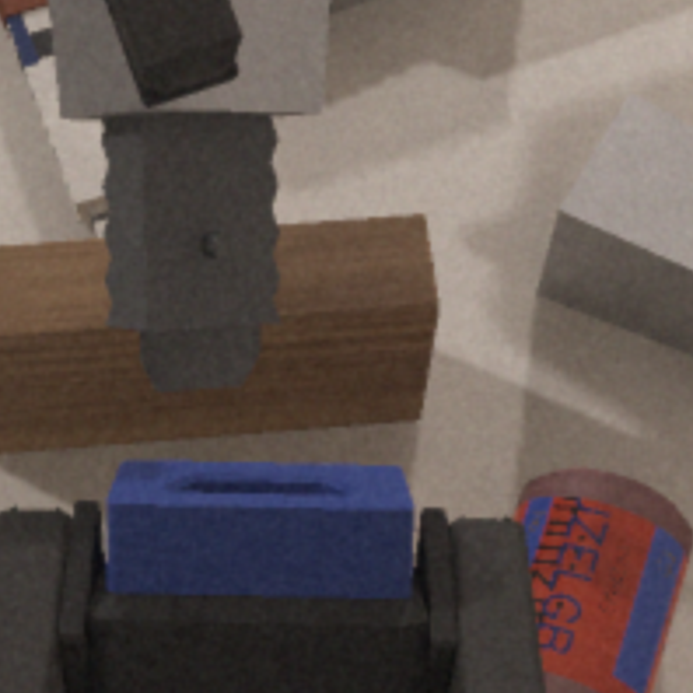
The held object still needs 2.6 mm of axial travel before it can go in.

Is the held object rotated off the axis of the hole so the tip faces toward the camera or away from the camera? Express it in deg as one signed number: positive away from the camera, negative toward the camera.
-4
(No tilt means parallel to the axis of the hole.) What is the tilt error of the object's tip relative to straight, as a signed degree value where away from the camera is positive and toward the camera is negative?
-4°
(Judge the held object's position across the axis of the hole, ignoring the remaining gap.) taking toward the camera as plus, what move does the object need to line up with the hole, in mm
+31 mm
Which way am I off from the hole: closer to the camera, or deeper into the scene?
Deeper into the scene.
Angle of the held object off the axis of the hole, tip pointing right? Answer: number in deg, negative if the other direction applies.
2
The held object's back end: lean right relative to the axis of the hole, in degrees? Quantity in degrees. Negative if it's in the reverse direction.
-2
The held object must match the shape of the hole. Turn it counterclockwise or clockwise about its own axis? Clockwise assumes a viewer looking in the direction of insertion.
clockwise
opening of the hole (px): (261, 483)
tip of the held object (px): (194, 387)
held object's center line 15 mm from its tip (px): (191, 248)
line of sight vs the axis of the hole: 76 degrees
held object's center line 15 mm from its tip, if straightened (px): (196, 248)
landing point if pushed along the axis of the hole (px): (194, 411)
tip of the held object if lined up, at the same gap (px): (261, 455)
